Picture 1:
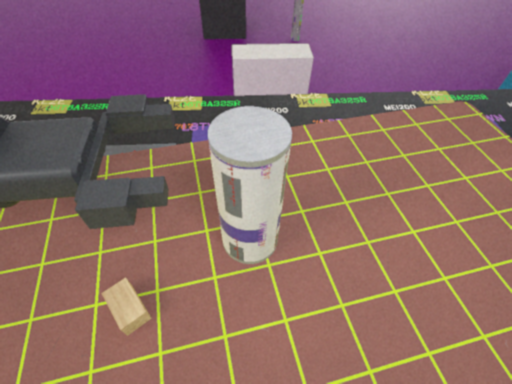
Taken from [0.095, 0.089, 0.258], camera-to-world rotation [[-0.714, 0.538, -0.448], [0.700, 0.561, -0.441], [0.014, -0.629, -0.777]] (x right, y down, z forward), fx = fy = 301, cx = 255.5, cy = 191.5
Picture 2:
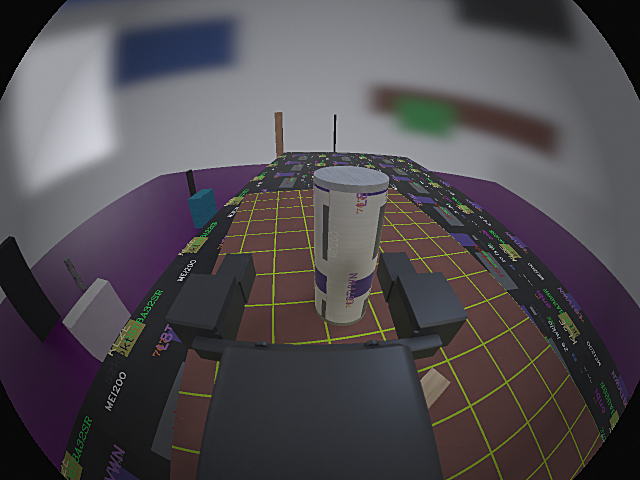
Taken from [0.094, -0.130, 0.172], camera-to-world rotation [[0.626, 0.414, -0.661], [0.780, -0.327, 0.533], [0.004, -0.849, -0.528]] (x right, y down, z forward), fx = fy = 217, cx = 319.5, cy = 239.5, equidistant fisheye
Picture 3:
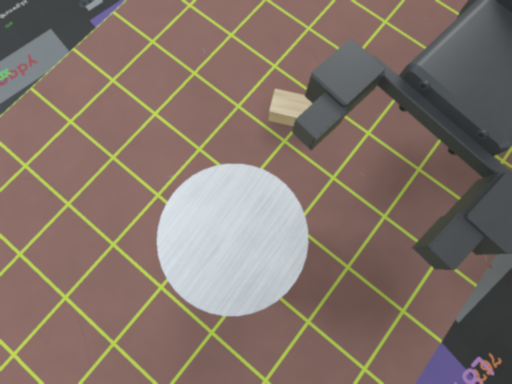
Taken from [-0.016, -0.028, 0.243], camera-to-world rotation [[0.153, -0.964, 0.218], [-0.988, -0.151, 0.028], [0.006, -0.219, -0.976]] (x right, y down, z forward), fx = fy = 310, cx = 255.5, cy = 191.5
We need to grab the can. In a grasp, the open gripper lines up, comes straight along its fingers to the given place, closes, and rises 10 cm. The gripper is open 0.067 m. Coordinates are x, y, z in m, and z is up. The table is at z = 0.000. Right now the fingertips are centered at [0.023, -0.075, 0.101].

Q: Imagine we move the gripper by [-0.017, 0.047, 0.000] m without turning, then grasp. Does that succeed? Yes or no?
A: No
